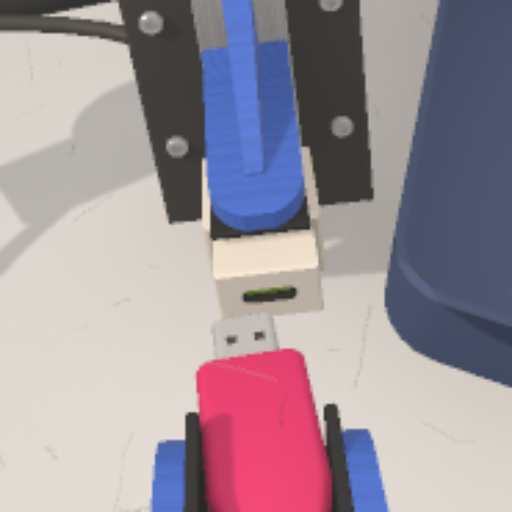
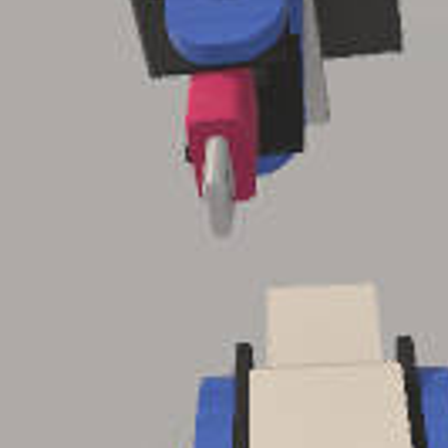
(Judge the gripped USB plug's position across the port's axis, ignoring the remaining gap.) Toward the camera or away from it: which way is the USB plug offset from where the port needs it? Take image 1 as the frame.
Toward

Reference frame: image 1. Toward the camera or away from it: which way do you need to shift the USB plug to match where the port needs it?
Away

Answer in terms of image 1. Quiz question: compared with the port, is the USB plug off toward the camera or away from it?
Toward it

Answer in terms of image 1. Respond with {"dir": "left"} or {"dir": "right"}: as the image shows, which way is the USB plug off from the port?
{"dir": "left"}

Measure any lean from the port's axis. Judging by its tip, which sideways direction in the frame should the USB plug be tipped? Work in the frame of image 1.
Right

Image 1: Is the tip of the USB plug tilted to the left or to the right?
The tip is tilted to the left.

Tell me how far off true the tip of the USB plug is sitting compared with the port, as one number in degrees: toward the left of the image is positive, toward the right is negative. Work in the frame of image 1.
5.8°
